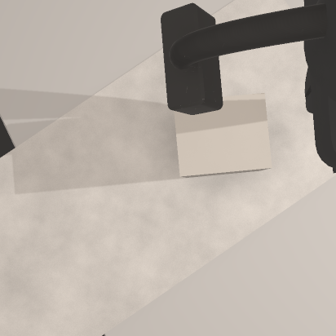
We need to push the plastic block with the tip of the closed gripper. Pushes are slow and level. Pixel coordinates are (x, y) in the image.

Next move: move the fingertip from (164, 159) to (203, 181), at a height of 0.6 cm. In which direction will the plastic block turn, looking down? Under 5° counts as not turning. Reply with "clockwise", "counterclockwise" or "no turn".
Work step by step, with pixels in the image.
In the image, it goes mostly right.
The center of mass is at (221, 139). Projected to the push's height, it's at (220, 143).
The push's line passes below the center of mass.
Pushing right, below the center of mass, turns it counterclockwise.
Answer: counterclockwise
